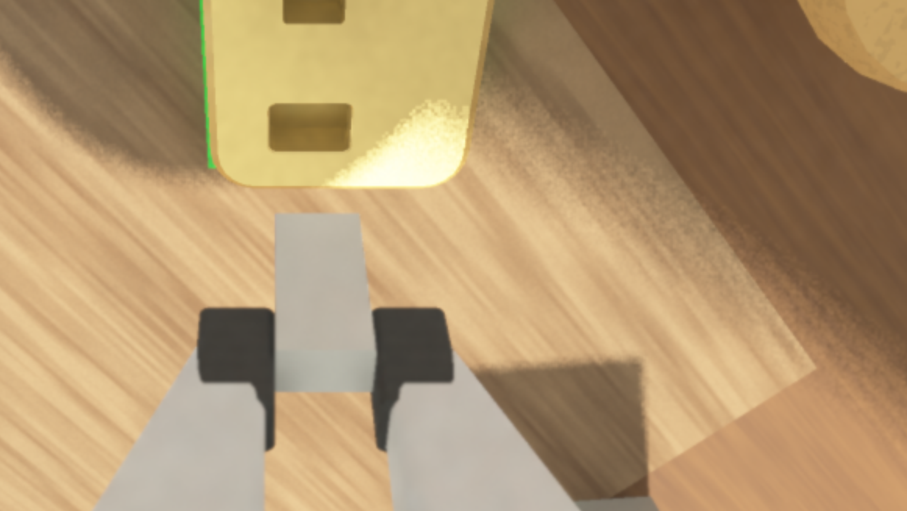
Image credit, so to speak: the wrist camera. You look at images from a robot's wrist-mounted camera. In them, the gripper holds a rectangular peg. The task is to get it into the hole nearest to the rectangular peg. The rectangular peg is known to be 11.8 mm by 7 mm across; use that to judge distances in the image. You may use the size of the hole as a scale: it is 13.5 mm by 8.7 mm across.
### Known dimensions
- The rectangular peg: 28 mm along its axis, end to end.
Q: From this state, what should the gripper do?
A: It's lined up and straight, so slide it straight in.
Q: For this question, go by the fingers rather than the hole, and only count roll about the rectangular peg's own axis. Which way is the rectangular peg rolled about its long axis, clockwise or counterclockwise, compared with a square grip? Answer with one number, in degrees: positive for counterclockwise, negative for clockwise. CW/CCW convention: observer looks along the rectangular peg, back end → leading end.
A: 0
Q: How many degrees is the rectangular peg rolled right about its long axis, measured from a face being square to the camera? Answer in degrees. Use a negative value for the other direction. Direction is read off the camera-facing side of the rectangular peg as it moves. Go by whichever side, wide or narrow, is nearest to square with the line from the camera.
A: 5
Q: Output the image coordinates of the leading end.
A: (316, 233)
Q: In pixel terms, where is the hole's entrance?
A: (310, 129)
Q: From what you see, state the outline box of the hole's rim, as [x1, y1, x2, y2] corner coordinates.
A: [269, 105, 352, 152]
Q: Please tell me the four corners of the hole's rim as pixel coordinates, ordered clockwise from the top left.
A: (269, 105), (352, 105), (349, 152), (269, 152)
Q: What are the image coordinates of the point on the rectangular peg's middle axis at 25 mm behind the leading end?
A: (323, 355)
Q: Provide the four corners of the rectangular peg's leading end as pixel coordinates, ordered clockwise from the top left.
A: (274, 213), (359, 213), (356, 253), (274, 253)
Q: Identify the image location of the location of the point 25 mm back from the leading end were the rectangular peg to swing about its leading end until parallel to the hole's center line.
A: (323, 355)
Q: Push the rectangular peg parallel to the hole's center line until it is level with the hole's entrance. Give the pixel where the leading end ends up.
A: (310, 129)
